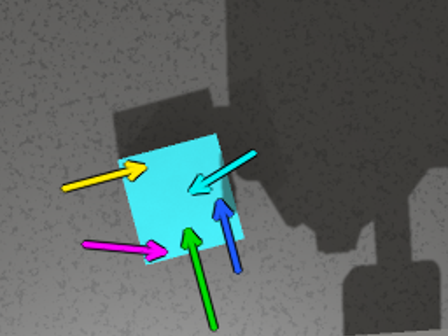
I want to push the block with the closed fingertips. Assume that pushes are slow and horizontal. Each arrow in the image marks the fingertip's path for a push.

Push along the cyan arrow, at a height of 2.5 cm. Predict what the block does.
It slides along with almost no turn.
